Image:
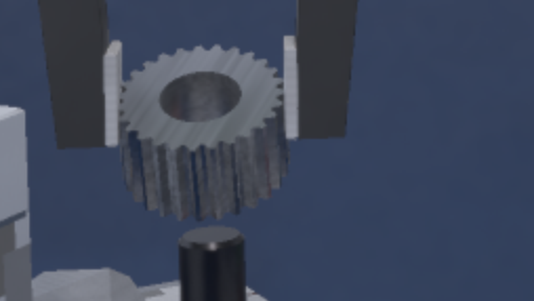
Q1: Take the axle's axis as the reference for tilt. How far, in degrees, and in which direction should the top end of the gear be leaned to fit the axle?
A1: 3° to the right
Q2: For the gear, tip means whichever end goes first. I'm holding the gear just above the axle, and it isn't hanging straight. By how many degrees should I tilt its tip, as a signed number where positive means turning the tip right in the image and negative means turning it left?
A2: -3°
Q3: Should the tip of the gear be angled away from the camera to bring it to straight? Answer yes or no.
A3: no
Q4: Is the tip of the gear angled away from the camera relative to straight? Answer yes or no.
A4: yes
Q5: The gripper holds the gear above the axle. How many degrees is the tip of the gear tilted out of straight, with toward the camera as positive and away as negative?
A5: -24°
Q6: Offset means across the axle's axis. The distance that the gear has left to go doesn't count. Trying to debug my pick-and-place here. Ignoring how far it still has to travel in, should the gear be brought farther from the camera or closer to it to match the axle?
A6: Farther
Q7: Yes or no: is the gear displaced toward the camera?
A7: Yes
